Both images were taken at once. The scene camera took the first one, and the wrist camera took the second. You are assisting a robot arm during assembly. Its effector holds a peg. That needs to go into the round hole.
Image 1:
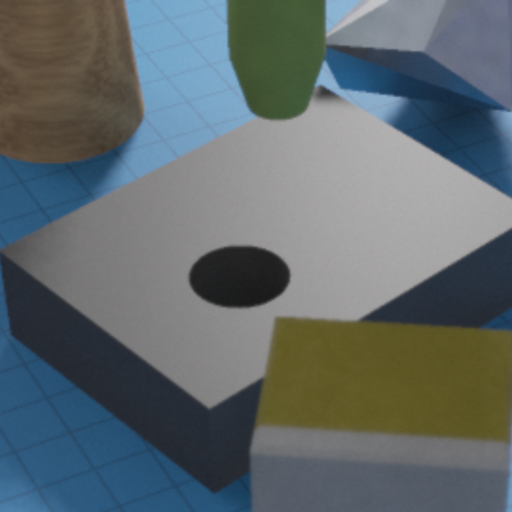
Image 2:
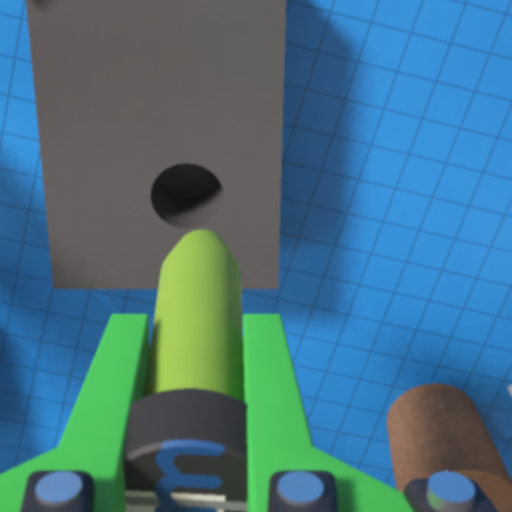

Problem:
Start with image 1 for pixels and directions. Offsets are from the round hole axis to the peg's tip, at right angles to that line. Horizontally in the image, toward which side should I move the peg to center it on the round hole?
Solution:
The left.
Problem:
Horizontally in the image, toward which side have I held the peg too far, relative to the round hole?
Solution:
The right.
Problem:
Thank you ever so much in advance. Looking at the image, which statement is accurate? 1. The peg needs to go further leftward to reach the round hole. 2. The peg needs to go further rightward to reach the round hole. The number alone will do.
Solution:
1
